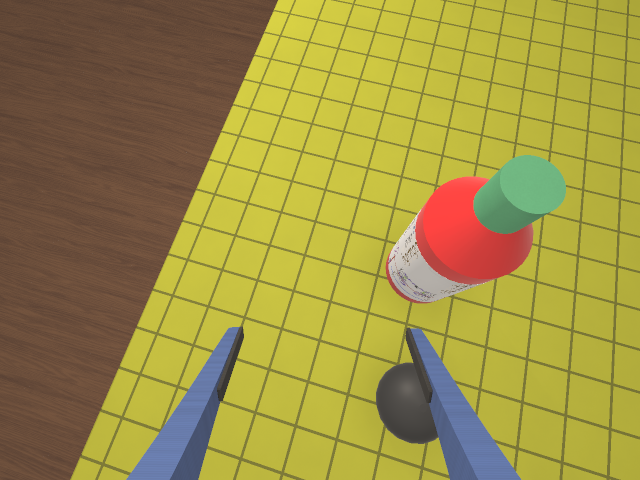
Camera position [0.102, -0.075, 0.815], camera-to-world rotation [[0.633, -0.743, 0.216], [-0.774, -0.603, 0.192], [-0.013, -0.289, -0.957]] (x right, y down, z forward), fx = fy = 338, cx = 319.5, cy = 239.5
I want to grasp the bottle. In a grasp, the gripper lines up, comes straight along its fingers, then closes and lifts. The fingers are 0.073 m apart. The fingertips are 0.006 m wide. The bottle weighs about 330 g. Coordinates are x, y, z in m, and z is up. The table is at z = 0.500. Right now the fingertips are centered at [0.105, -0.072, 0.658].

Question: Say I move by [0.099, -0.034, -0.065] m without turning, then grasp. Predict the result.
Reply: It's held firmly, and lifts cleanly.

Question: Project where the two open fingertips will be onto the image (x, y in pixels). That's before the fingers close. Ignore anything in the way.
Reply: [400, 250] and [508, 251]
